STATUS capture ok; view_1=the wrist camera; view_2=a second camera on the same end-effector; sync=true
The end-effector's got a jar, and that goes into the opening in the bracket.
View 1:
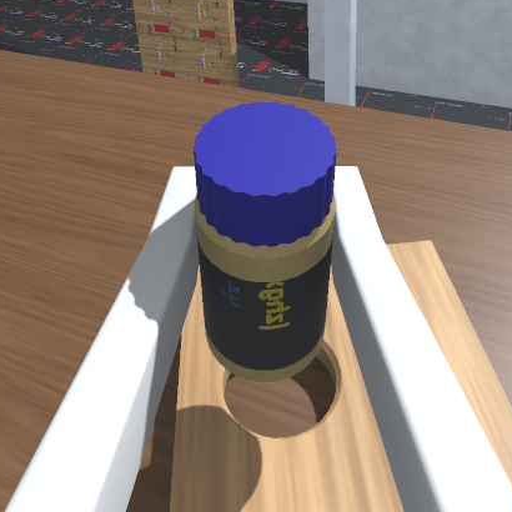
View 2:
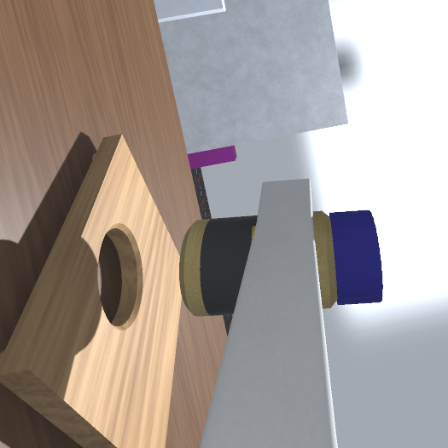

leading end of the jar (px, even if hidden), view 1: (265, 326)
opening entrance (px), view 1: (278, 375)
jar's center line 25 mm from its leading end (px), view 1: (265, 252)
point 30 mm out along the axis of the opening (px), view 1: (274, 286)
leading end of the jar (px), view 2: (192, 266)
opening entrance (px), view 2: (123, 274)
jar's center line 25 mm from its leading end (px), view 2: (275, 261)
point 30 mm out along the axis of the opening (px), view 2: (219, 255)
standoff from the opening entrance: 23 mm
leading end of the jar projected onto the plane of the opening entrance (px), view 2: (116, 282)
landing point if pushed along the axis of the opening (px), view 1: (269, 394)

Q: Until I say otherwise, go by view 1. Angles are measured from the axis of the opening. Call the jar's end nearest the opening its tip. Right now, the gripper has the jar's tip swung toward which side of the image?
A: Left

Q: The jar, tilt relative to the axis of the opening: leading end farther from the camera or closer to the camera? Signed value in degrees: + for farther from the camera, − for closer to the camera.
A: 7

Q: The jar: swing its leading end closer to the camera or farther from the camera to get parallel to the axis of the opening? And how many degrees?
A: 7° closer

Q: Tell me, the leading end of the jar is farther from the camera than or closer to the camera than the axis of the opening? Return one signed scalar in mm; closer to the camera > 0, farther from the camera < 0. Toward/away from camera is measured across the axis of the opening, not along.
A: 5

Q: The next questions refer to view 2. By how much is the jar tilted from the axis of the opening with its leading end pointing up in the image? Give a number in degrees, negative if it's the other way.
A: 7
